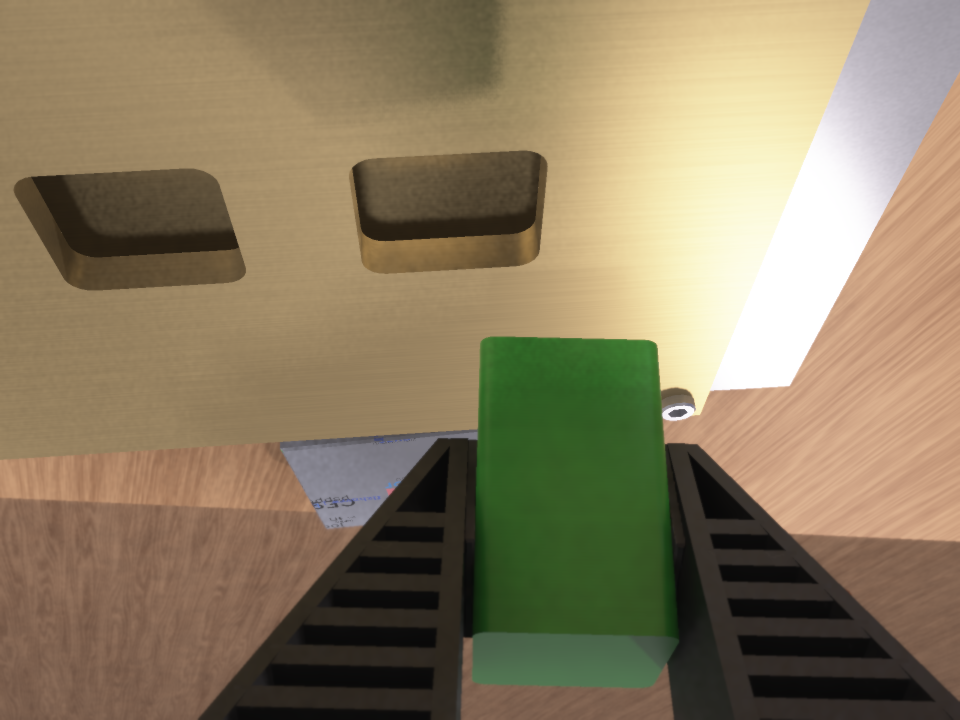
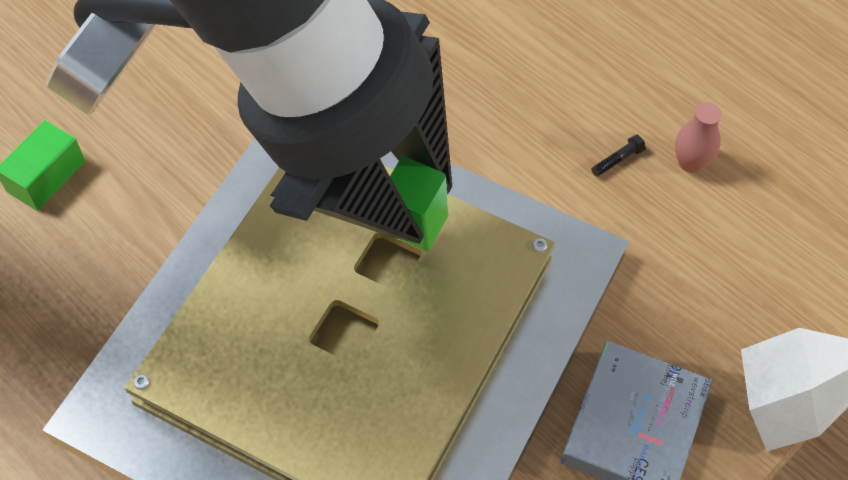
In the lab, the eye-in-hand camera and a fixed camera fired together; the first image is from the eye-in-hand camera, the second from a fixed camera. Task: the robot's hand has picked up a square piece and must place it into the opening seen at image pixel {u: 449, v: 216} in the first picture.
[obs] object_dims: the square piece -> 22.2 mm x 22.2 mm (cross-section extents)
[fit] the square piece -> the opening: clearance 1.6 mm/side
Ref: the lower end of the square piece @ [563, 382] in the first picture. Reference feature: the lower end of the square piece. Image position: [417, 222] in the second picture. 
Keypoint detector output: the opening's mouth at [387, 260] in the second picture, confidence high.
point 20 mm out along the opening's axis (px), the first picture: [459, 344]
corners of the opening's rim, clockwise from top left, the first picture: [346, 159], [549, 149], [538, 265], [363, 275]
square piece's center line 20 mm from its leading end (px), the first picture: [566, 524]
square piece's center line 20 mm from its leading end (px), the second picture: [415, 203]
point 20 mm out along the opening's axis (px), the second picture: [386, 239]
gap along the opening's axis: 21.6 mm
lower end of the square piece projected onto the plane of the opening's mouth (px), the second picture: [417, 246]
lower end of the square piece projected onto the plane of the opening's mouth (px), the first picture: [546, 249]
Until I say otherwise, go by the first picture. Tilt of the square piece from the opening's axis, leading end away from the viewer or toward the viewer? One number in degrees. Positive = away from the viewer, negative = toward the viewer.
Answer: 1
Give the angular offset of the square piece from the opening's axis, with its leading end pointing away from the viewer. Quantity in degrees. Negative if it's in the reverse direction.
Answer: 1
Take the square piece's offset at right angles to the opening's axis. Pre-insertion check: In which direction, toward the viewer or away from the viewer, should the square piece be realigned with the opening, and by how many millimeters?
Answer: Toward the viewer, 9.9 mm
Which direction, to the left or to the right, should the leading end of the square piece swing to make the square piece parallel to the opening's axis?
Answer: left
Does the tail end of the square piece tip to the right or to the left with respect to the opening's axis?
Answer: left
